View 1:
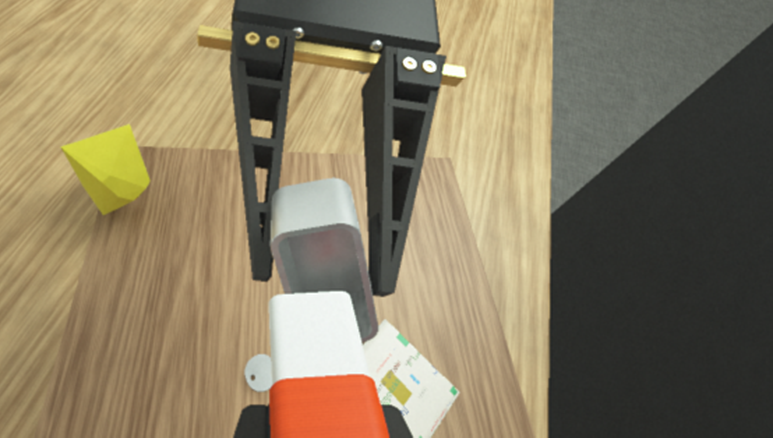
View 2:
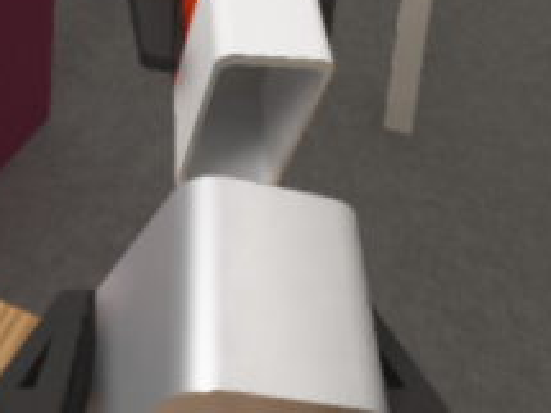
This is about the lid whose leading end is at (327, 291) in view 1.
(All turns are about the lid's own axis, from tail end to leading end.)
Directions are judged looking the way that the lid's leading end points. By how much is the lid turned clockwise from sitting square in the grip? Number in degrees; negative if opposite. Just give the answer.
22
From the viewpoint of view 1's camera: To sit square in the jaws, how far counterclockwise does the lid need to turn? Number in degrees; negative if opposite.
-22
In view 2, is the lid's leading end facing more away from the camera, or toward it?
Away
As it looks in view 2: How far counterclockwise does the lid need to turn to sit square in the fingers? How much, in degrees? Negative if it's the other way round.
22
